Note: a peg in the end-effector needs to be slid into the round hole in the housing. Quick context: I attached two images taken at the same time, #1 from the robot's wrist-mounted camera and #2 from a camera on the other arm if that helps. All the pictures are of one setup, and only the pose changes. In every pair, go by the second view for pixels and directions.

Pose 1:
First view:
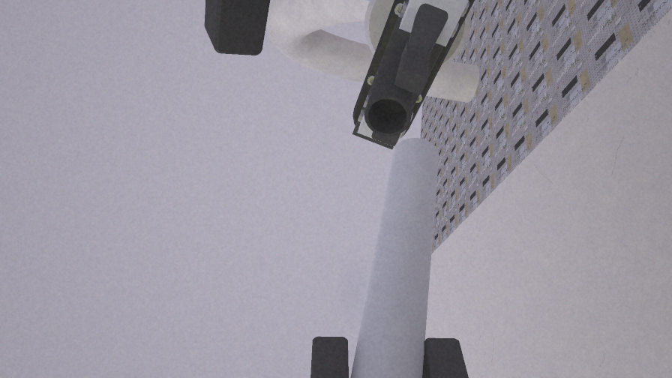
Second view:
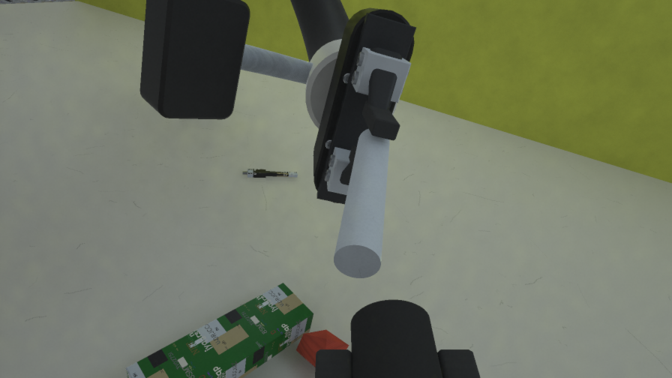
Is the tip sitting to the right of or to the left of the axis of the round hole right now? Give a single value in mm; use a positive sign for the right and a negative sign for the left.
-6
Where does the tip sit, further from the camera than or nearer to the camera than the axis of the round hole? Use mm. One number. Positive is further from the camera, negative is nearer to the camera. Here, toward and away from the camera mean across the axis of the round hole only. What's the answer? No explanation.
9
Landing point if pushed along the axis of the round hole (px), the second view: (361, 347)
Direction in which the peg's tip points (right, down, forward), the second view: [-0.15, 0.58, -0.80]

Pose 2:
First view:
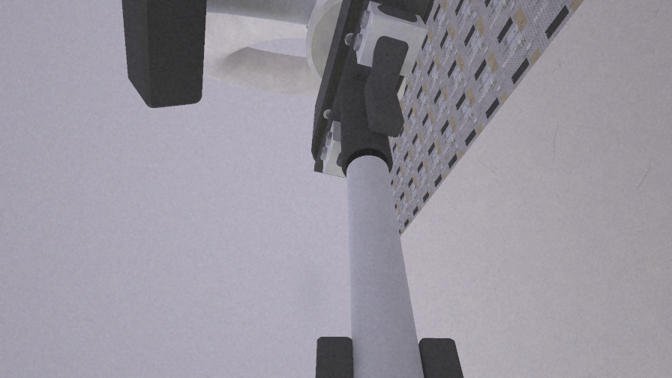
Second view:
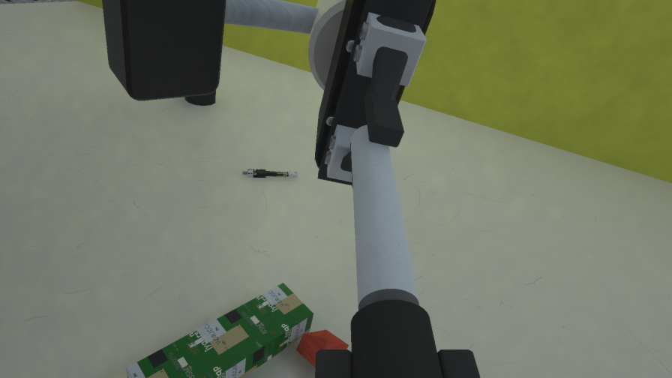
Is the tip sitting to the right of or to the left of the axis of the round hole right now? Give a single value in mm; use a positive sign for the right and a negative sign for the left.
0
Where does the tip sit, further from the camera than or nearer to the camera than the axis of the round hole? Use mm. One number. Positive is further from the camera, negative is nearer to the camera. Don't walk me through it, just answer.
0
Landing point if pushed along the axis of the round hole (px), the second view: (390, 321)
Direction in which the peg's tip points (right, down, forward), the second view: [-0.01, 0.63, -0.78]

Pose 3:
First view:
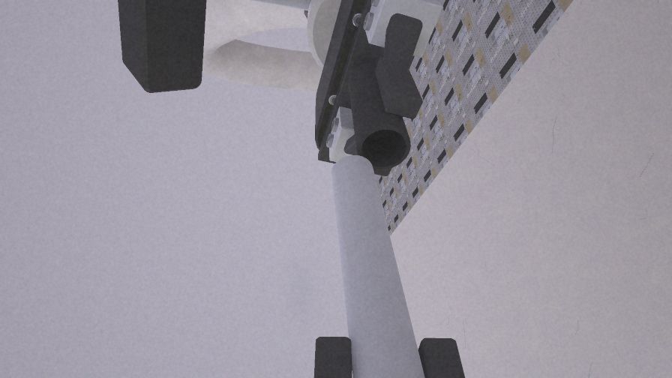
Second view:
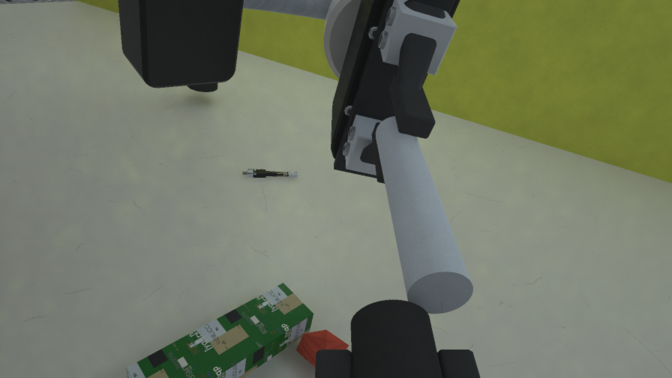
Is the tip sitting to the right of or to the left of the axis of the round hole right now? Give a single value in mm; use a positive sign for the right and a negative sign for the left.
11
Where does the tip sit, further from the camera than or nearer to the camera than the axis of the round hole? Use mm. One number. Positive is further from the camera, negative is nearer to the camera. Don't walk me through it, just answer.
-5
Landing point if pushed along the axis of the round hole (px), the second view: (441, 301)
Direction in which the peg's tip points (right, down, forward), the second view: [0.01, 0.59, -0.81]

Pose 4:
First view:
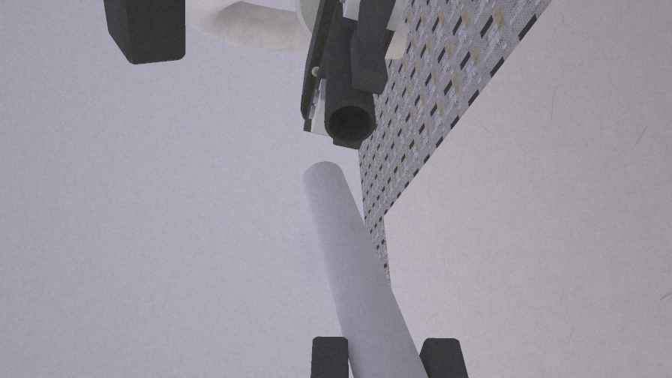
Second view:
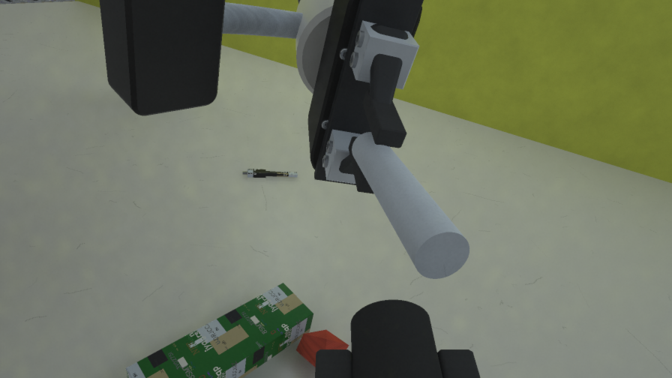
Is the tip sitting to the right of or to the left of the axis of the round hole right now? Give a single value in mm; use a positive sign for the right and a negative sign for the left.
13
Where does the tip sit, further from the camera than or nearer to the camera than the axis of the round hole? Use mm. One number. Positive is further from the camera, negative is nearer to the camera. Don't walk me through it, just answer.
-2
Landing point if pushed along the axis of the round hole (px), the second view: (457, 307)
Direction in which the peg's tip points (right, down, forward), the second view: [0.17, 0.45, -0.87]

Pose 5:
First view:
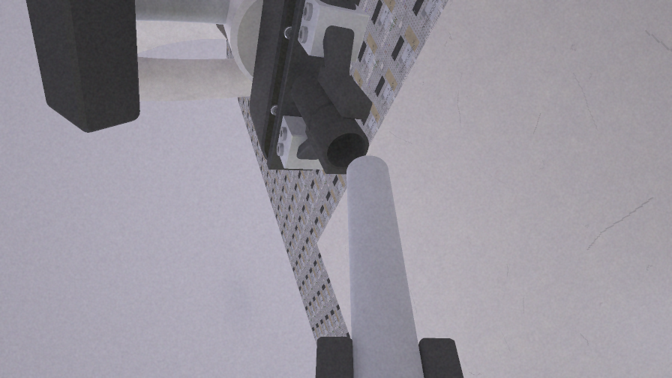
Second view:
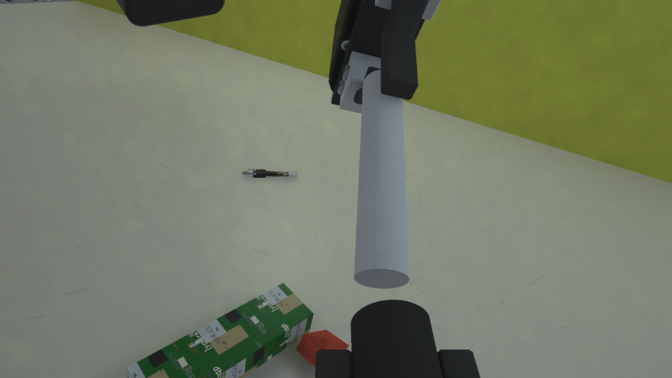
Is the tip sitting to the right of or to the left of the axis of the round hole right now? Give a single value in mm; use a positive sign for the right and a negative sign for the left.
-1
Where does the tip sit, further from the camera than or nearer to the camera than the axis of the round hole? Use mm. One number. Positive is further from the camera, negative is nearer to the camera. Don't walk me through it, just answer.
2
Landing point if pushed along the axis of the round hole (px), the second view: (387, 328)
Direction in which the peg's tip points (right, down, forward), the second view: [-0.07, 0.83, -0.55]

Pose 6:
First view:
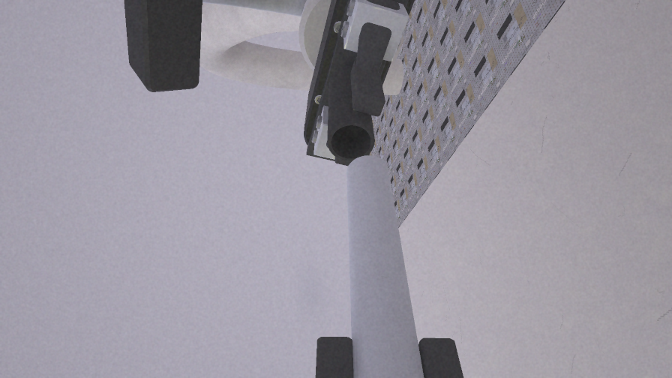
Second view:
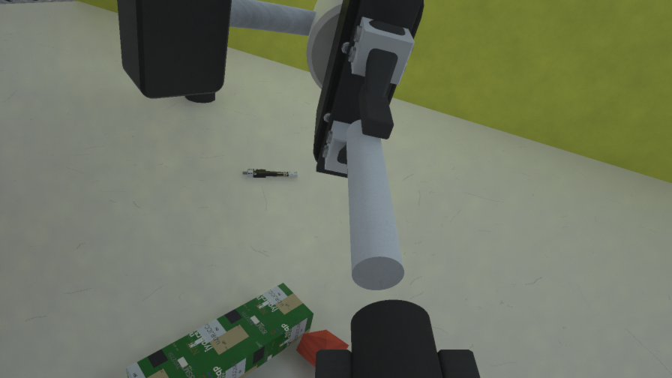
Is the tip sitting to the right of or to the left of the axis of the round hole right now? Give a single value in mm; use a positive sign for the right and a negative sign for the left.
-1
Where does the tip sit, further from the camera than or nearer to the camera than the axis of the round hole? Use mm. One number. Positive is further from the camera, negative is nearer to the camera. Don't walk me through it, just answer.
4
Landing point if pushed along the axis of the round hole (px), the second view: (384, 333)
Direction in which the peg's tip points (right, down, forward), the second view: [0.00, 0.62, -0.78]
